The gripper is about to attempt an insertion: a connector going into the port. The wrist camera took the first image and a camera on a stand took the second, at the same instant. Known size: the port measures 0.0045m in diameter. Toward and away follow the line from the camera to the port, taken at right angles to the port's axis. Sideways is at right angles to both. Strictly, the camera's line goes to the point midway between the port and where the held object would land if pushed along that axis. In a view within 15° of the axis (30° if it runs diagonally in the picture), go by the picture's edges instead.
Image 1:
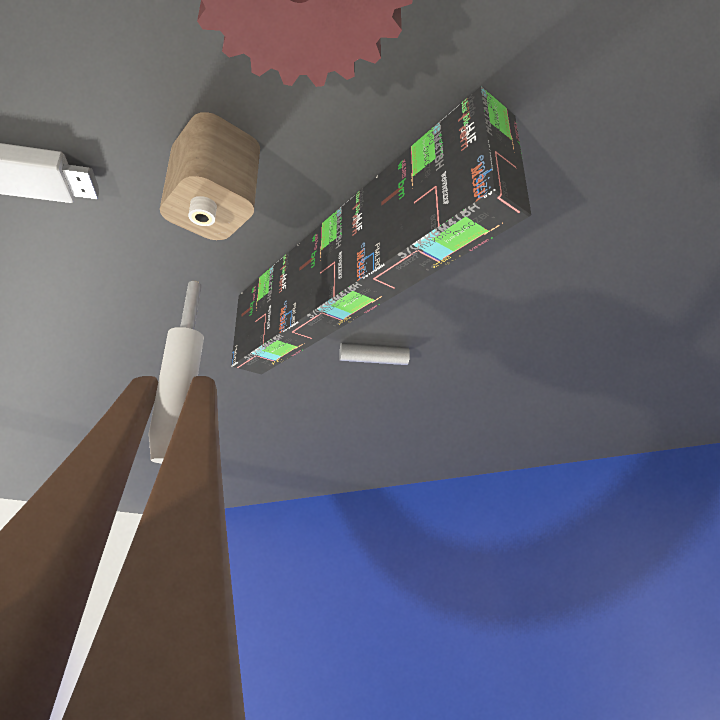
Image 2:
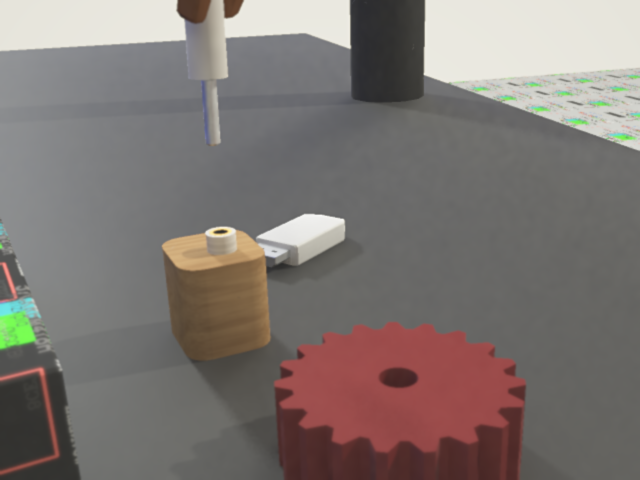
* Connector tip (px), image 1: (195, 282)
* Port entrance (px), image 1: (201, 217)
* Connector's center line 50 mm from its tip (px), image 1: (167, 441)
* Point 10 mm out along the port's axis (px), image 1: (198, 243)
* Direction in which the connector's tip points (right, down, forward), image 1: [0.02, -0.92, 0.40]
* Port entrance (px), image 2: (220, 232)
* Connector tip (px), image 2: (213, 144)
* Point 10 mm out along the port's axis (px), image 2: (217, 198)
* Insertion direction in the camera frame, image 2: [0.03, 0.94, 0.35]
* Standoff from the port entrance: 25.6 mm
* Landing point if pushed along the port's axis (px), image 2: (220, 233)
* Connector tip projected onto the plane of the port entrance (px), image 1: (205, 216)
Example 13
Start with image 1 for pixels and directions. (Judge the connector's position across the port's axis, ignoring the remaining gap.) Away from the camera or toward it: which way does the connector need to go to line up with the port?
away
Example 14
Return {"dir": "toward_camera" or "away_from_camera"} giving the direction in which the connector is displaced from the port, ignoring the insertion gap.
{"dir": "toward_camera"}
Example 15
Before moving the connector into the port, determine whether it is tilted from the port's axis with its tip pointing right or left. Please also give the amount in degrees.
Right, 1 deg
